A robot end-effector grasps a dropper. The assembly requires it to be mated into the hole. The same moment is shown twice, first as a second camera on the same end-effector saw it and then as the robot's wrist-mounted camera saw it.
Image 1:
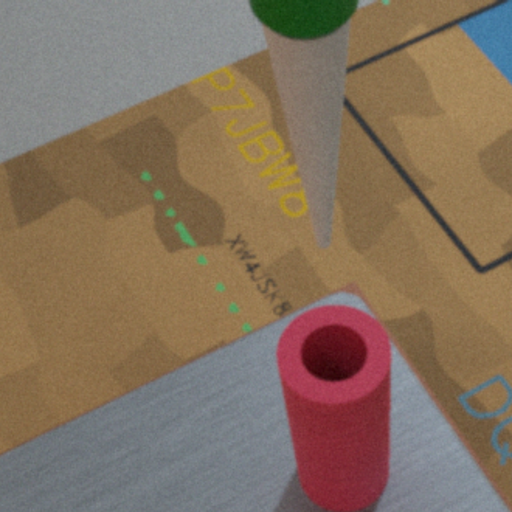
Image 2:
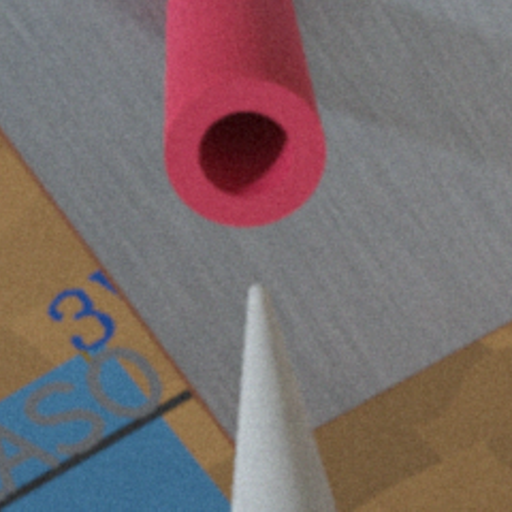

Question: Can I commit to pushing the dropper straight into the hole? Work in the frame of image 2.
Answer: Yes. It's lined up and straight, so guide it straight in.
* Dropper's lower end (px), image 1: (323, 242)
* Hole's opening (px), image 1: (334, 352)
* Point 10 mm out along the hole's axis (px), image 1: (330, 310)
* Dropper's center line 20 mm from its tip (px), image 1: (313, 109)
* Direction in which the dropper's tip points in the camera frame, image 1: [-0.02, 0.42, 0.91]
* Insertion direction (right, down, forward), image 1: [-0.02, 0.42, 0.91]
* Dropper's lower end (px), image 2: (259, 293)
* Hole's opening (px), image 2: (245, 154)
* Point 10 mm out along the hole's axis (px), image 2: (250, 206)
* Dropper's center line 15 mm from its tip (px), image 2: (272, 417)
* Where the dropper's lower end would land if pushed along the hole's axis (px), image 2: (244, 155)
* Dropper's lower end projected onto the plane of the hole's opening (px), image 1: (333, 352)
